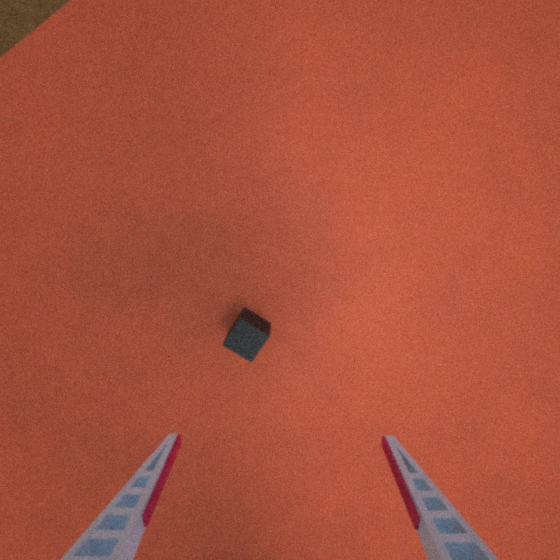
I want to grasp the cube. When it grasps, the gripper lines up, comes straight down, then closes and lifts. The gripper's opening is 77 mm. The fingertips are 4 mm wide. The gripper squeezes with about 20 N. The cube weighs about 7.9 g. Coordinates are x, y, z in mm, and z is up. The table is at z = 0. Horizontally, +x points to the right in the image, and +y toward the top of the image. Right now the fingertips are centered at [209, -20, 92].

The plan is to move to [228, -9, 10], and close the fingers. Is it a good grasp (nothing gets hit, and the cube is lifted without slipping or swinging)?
No.

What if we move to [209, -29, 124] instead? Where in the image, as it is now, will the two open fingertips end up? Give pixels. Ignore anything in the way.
[151, 543] and [411, 545]

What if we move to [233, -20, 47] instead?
[253, 376] and [401, 377]
